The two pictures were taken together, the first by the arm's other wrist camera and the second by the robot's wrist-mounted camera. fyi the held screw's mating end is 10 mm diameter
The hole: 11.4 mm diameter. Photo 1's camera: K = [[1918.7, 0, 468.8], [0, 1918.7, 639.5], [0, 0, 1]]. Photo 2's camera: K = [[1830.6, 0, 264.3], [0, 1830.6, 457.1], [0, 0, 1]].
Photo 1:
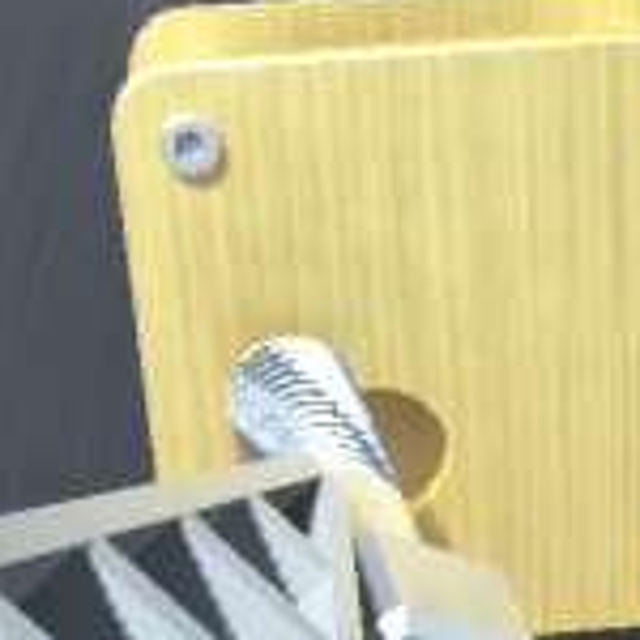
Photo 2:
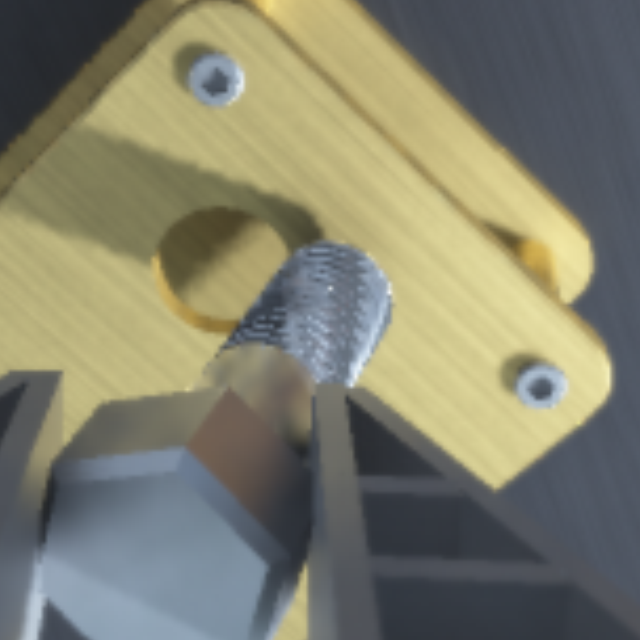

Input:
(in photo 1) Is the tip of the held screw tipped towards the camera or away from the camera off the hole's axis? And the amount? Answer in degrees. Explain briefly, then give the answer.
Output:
If it were straight, the held screw would be seen about 19° from end-on
It's seen about 29° from end-on
Its rear end leans 29 - 19 = 10° away from the camera, so its tip points towards the camera
Answer: towards, 10°
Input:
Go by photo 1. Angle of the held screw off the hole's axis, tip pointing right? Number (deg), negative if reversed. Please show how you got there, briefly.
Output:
Tip at [289, 392]
30 mm back along its center line: [367, 615]
If it were straight, that would be at [297, 554]
The difference has a component of 62.7 px right
At about 16.16 px/mm, that's 62.7 / 16.16 = 3.9 mm
Its rear end leans asin(3.9 / 30) = 7° that way, so its tip points left
Answer: -7
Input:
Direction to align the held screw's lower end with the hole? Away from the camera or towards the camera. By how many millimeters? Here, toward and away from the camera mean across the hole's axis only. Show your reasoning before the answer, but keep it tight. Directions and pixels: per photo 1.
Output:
Photo 1: tip at [289, 392], hole at [377, 457]
Photo 2: tip at [335, 295], hole at [222, 272]
Let g be the gap along the axis, d the offset away from photo 1's camera, and s the offset to the right in photo 1
s ≈ -6.2 mm
In photo 1 it looks -5.8 mm out along the axis: 0.36 g + 0.93 d + 0.05 s = -5.8
In photo 2 it looks -0.5 mm out along the axis: 0.42 g - 0.43 d + 0.8 s = -0.5
Solving: g = 3.3 mm, d = -7.2 mm
Answer: away, 7.2 mm
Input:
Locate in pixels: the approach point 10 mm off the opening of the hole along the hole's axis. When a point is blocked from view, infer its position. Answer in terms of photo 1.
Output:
[384, 506]
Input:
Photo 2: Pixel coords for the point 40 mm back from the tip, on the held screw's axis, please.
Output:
[166, 549]
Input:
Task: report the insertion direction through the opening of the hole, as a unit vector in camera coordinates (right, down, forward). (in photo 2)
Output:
[0.09, -0.50, 0.86]
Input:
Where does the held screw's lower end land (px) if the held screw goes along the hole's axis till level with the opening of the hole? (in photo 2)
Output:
[337, 278]
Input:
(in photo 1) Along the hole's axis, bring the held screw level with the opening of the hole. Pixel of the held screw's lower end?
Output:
[288, 378]
